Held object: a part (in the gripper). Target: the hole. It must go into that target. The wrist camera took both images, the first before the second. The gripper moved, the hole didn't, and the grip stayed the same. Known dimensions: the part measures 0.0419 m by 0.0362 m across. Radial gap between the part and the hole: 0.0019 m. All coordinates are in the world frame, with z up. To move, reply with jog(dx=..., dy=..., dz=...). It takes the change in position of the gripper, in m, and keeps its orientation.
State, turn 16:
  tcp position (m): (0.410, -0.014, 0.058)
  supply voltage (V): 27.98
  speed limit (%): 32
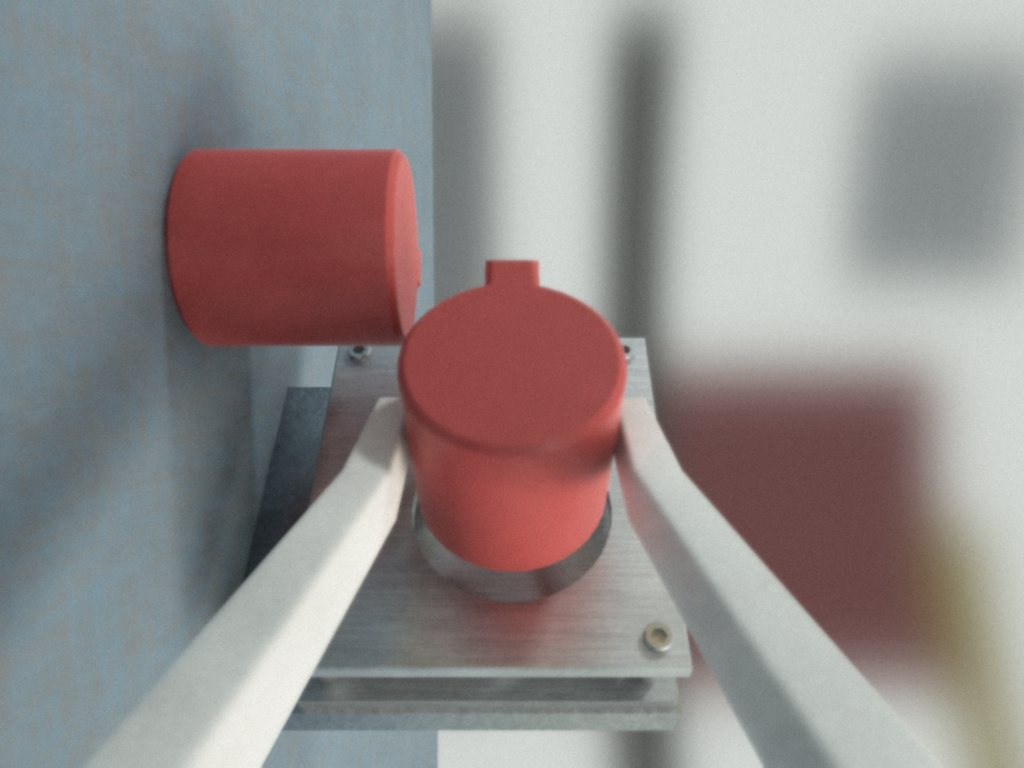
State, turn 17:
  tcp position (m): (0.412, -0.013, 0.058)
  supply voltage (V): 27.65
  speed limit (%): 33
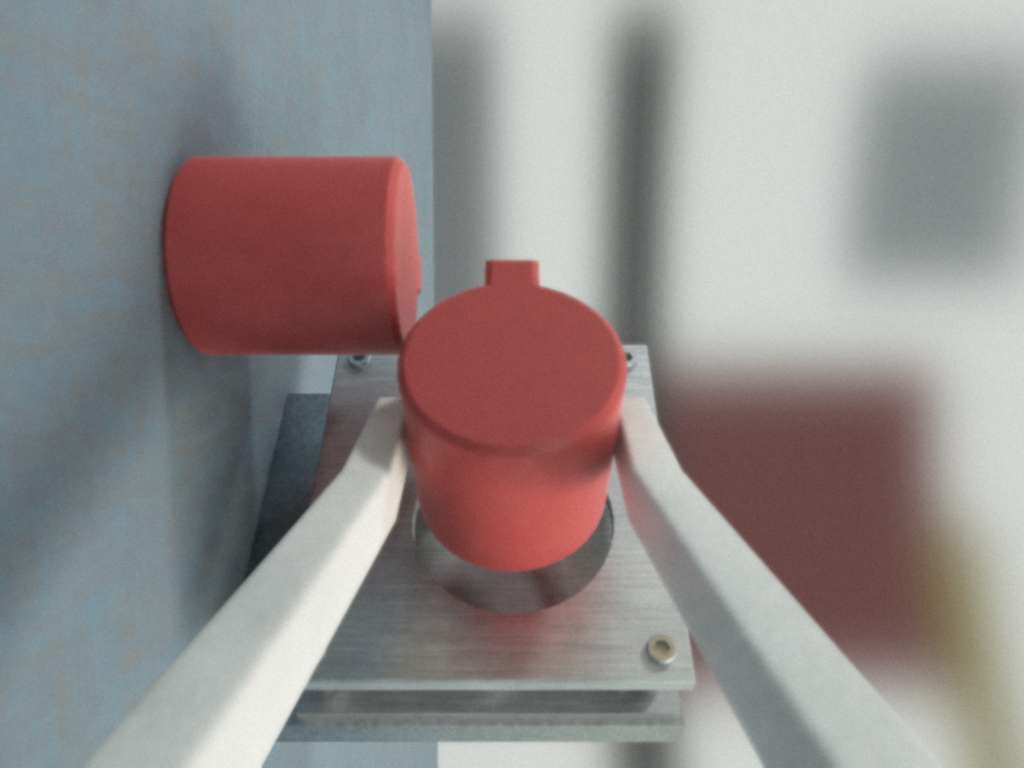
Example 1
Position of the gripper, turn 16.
(0.410, -0.014, 0.058)
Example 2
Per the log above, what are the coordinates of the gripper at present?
(0.412, -0.013, 0.058)
